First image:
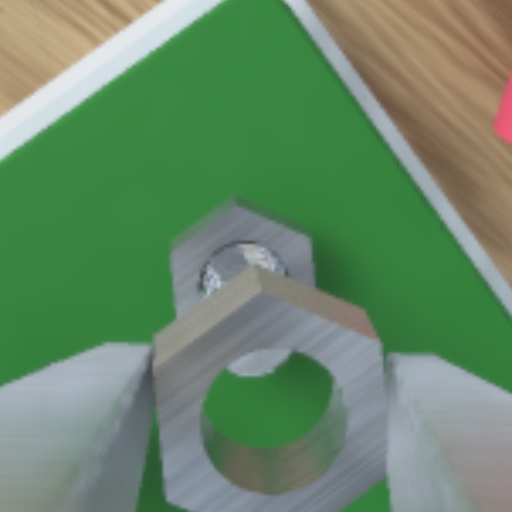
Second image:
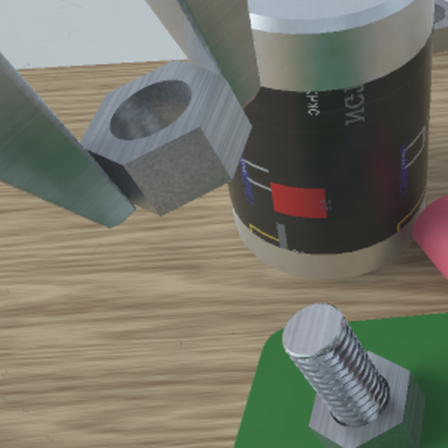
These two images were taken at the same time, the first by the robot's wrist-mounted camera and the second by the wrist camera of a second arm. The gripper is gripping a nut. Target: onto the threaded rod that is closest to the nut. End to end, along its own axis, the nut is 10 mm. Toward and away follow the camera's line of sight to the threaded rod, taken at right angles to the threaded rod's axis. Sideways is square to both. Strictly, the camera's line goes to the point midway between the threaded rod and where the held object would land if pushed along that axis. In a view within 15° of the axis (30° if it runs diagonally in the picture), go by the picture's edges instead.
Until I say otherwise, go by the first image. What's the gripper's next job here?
Swing the nut's rear end 2.6 degrees toward the top of the picture, pivoting on its leading end. Move the nut 4.9 mm toward the bottom of the picture. Then slide it straight on.
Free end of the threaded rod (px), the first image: (251, 328)
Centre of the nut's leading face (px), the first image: (265, 381)
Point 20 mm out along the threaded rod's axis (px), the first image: (259, 376)
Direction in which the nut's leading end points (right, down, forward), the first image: [-0.09, -0.04, 0.99]
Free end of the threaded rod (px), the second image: (311, 328)
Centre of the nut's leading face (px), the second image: (185, 162)
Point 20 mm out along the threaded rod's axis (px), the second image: (260, 254)
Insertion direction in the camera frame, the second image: [0.35, 0.65, 0.68]
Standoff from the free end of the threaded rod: 38.5 mm
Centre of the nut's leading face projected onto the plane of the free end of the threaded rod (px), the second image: (293, 318)
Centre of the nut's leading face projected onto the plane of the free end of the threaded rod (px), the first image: (248, 287)
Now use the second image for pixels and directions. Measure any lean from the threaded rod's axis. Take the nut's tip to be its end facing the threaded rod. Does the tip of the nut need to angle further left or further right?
Further right
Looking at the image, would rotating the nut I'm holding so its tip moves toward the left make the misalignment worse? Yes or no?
Yes
